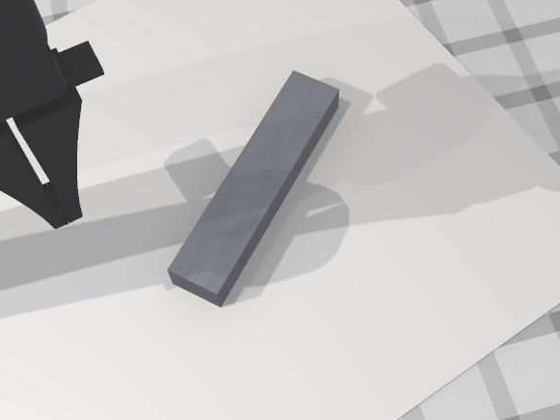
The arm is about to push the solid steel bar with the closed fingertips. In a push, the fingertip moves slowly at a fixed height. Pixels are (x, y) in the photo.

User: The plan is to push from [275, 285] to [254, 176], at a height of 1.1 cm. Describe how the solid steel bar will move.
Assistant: It slides, and turns clockwise by about 20° (seen from above).
